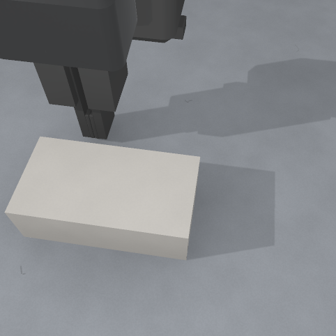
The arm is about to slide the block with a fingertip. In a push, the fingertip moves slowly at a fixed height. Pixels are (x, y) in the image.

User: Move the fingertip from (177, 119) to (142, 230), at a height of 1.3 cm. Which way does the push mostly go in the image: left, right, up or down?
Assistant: down

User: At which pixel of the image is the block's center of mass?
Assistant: (111, 196)

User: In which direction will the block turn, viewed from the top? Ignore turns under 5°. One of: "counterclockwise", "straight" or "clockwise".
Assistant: clockwise
